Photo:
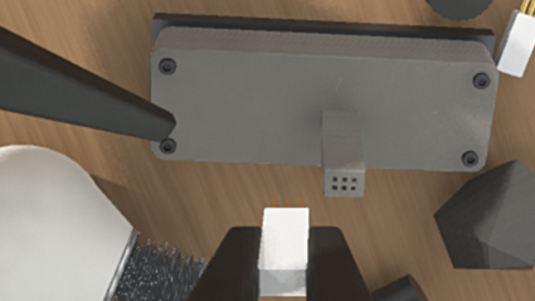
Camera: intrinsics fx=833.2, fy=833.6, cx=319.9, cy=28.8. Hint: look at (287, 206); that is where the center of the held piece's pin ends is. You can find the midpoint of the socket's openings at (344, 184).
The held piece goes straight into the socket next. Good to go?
Not yet. Roll the held piece 4° clockwise, as seen from its back end. Shift the held piece 13 mm right and 23 mm away from the camera. Then push it straight in.
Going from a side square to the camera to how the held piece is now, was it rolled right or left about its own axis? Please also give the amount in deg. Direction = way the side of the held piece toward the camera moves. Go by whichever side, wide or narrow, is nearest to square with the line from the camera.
Left, 4°
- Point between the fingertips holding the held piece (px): (285, 240)
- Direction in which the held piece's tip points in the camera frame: [0.00, -0.34, 0.94]
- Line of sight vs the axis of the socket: 32°
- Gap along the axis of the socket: 45 mm
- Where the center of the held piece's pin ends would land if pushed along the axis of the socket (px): (289, 107)
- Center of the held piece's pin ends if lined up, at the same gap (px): (354, 295)
